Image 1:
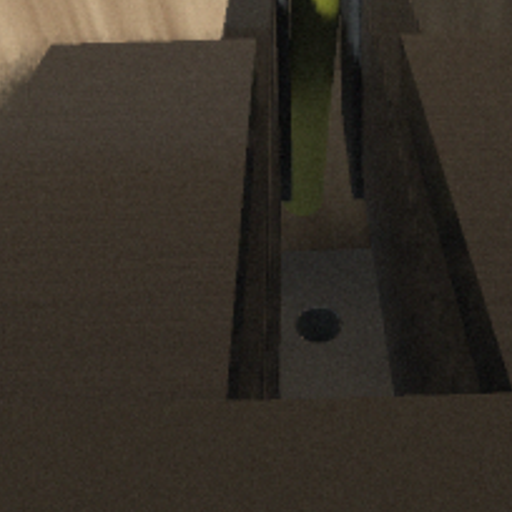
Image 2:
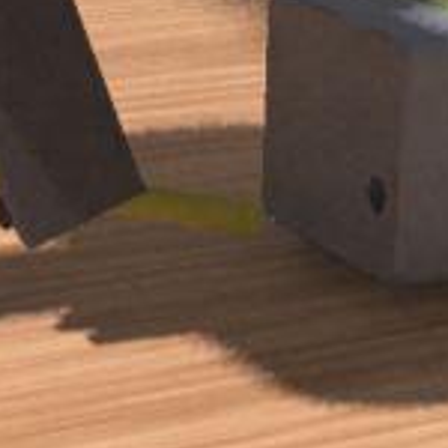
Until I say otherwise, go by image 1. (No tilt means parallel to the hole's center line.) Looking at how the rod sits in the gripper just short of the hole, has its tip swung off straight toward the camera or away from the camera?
Its tip has swung 12.7° away from the camera.
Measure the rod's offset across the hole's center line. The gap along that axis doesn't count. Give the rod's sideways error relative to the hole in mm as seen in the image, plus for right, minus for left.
-2.0 mm
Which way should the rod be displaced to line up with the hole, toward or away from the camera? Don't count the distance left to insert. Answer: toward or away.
toward
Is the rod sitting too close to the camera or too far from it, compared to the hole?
Too far
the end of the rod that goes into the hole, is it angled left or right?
left
